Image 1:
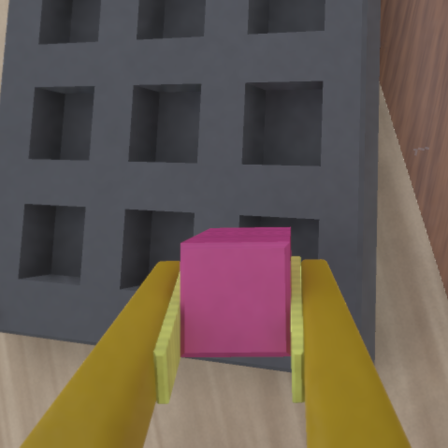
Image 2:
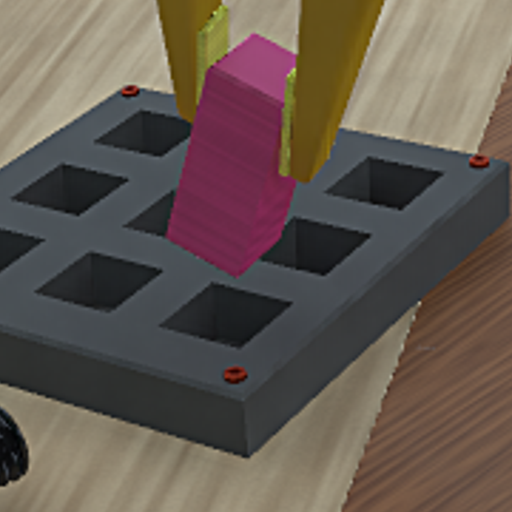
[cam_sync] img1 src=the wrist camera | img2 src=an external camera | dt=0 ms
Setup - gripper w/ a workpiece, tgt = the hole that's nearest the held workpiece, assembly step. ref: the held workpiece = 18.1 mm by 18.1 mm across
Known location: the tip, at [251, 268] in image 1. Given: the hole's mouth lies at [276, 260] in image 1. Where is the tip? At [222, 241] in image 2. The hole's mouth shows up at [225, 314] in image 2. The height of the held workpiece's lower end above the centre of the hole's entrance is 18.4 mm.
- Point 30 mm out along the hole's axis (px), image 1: [225, 272]
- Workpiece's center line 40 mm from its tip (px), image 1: [237, 295]
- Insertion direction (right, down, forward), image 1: [0.37, 0.15, 0.92]
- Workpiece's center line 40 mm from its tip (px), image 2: [263, 89]
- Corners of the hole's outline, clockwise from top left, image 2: [157, 326], [212, 282], [293, 302], [240, 349]
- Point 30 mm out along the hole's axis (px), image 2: [214, 191]
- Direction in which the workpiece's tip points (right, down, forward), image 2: [-0.19, 0.70, 0.69]
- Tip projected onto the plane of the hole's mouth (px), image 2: [229, 315]
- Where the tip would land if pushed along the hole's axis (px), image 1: [280, 261]
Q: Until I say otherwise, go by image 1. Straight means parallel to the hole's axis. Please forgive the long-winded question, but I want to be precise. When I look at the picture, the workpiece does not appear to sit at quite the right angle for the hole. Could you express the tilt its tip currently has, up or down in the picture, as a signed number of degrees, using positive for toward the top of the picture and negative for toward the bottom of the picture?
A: +5°
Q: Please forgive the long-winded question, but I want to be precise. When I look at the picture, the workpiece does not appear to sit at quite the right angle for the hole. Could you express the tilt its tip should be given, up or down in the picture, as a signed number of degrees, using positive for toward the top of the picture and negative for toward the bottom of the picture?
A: -5°
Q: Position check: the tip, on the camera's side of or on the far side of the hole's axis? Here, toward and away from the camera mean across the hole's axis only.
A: Camera's side
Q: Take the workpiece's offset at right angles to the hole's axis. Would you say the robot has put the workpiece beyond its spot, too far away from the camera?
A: No
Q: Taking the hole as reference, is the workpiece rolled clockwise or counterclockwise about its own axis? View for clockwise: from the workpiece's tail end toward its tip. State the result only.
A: Counterclockwise
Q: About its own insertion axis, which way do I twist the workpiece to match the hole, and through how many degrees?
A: Clockwise, through 3 degrees.
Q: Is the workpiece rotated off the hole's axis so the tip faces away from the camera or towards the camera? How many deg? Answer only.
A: Away, 19°
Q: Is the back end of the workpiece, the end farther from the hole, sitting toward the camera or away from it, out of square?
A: Toward the camera
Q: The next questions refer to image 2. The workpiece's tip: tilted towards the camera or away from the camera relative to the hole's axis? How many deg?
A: Away, 12°
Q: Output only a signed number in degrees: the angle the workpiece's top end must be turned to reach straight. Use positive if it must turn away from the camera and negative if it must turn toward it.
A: 12
